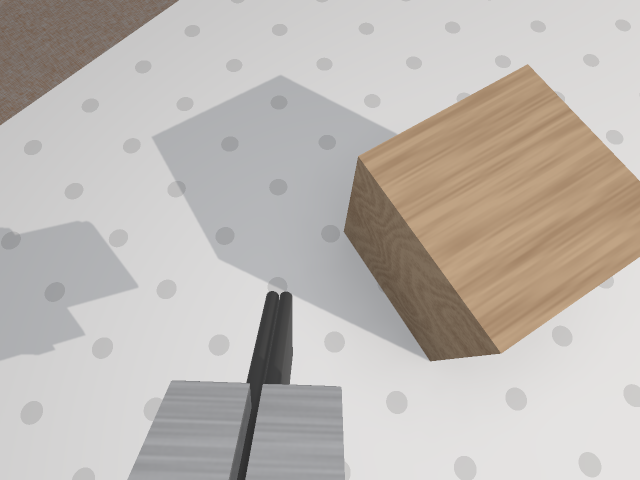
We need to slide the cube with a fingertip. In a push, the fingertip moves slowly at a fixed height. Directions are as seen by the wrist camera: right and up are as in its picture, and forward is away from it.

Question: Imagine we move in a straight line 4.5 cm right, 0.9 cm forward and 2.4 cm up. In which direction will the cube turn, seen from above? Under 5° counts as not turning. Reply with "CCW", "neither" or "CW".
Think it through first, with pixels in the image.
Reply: The push goes from [280, 327] to [441, 235].
In the image, it goes mostly right.
The center of mass is at [473, 229]. Projected to the push's height, it's at [503, 202].
The push's line passes through the center of mass.
Pushing right, through the center of mass, slides it with almost no turn.
Answer: neither

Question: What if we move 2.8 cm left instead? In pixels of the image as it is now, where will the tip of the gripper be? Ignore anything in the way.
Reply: [173, 327]

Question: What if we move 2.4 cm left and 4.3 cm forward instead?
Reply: [227, 301]

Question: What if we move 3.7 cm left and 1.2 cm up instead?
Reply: [140, 281]
